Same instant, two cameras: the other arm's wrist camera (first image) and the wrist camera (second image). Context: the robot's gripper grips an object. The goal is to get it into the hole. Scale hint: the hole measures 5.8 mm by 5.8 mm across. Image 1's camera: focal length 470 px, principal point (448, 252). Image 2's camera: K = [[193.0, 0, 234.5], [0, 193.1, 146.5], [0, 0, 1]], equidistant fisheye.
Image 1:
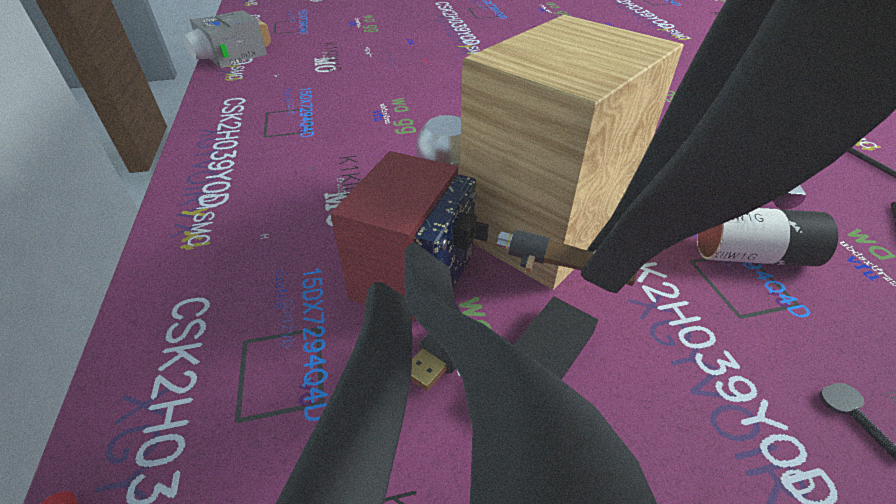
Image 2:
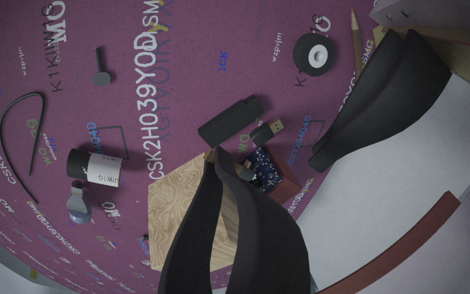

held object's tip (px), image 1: (499, 238)
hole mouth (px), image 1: (472, 233)
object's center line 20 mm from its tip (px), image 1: (553, 252)
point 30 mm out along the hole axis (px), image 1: (544, 252)
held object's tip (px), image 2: (254, 177)
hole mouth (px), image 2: (250, 180)
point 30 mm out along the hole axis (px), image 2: (227, 169)
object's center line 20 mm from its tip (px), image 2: (237, 168)
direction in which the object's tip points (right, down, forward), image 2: [0.69, 0.40, 0.60]
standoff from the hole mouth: 14 mm
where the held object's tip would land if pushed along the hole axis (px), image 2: (264, 181)
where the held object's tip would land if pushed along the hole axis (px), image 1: (463, 229)
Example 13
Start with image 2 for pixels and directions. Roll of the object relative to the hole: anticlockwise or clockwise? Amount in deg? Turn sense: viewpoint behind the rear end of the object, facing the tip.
Can't tell exactly from this view: probably between 13° clockwise and 37° anticlockwise. I'd look again from closer, or from another side.
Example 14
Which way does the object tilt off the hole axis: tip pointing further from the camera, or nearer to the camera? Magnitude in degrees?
0°
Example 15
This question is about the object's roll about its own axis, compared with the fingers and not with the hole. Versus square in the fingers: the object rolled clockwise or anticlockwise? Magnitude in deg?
Hard to tell from this view: somewhere between 18° anticlockwise and 69° anticlockwise. A closer look or another angle would help.
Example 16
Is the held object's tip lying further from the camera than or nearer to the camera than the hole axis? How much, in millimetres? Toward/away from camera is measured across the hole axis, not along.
15 mm nearer
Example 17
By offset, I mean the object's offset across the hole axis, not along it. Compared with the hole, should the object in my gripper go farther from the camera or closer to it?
It should go farther from the camera.
